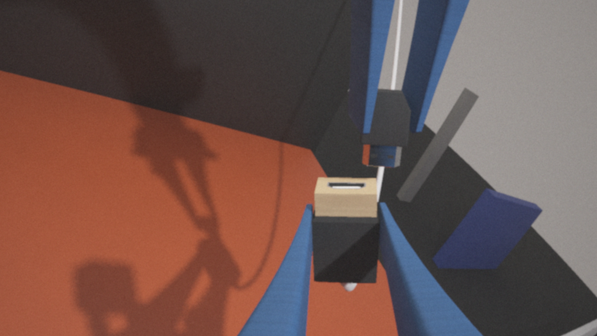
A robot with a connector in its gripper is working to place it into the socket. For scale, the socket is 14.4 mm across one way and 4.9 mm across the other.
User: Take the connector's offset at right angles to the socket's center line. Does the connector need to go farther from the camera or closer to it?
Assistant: Farther from the camera, by 5 mm.
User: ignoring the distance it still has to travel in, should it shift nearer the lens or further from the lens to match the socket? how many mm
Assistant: further from the lens, 5 mm
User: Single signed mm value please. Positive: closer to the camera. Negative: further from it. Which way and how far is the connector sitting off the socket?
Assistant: 5
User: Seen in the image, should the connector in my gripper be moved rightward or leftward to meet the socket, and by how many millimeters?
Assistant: Leftward, 13 mm
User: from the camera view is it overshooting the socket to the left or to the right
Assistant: to the right
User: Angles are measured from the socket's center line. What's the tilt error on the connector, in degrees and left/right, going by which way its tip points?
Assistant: 3° left
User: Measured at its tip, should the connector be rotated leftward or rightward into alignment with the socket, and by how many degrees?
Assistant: Rightward, 3°
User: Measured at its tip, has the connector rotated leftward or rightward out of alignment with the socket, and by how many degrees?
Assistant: Leftward, 3°
